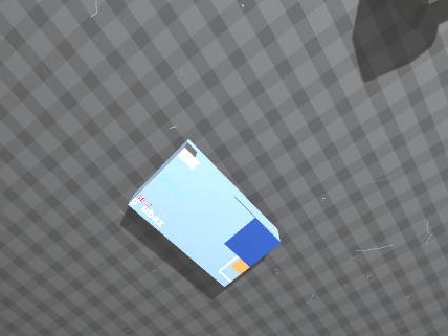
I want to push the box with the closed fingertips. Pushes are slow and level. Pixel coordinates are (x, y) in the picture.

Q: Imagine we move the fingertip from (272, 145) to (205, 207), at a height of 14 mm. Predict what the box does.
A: It slides, and turns counterclockwise by about 20° (seen from above).
